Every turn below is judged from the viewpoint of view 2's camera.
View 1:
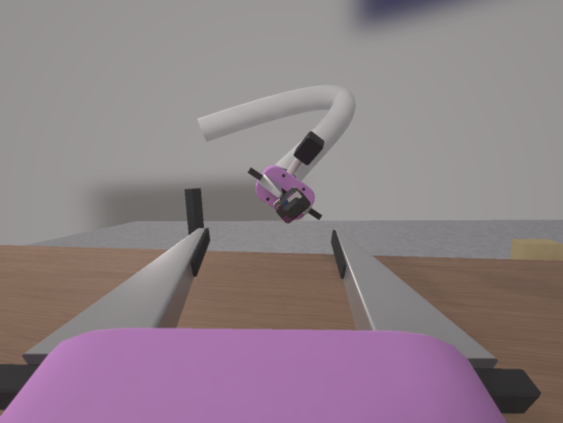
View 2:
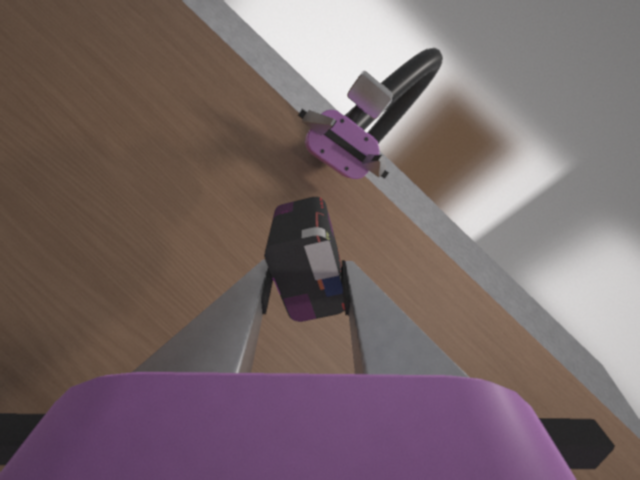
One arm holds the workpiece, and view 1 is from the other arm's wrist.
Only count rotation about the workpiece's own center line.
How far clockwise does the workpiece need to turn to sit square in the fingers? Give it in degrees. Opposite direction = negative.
15

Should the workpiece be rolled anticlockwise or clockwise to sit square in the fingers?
Clockwise
